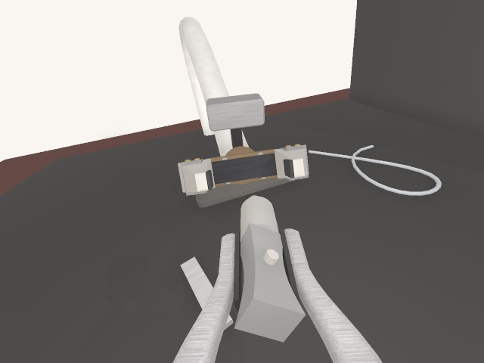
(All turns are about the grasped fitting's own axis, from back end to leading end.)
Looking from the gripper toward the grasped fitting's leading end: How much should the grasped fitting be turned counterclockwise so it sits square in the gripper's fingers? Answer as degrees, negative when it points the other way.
+29.5
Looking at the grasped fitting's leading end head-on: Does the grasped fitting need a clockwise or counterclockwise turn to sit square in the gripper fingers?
Clockwise
